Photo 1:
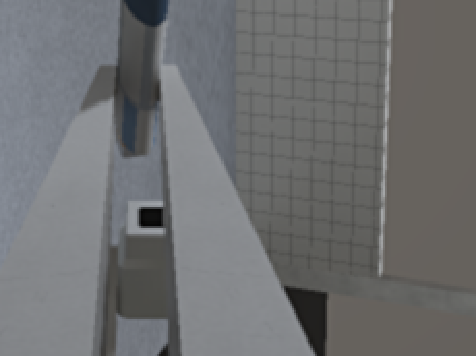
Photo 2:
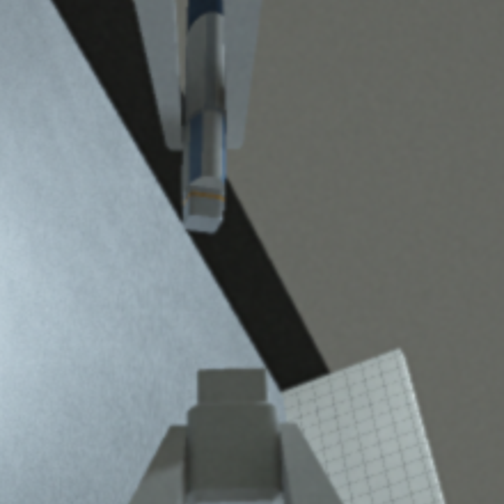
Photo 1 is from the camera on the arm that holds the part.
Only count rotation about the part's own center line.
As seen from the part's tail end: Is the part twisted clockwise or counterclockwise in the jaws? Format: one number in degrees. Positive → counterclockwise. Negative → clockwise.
15
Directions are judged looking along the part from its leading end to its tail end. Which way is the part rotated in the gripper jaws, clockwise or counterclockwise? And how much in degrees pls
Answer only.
15° clockwise
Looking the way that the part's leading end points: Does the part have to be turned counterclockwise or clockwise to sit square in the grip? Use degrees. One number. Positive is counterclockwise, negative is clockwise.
-15
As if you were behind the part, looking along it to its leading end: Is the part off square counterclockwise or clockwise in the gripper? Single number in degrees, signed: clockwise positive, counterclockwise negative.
-15
